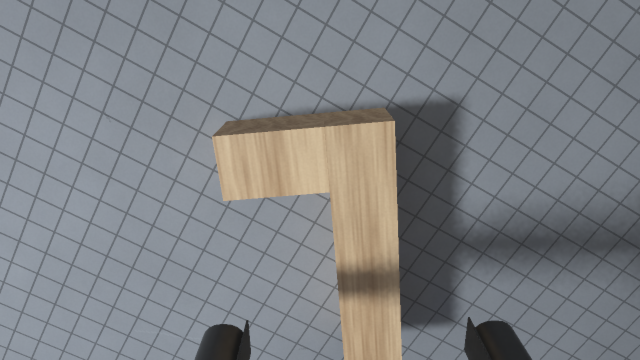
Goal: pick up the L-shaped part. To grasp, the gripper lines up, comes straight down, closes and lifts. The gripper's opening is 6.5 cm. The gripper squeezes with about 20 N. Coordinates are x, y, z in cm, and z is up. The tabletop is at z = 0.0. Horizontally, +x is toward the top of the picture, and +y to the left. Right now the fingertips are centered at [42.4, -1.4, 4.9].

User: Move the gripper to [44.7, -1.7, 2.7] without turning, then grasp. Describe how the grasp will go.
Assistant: The fingers miss it, and close on air.

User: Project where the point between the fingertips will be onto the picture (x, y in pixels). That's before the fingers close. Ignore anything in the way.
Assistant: [365, 234]

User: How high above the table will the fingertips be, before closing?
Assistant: 2.7 cm

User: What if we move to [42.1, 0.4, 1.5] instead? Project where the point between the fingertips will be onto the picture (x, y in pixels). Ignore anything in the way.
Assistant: [302, 281]

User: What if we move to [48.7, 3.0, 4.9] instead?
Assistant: [189, 129]
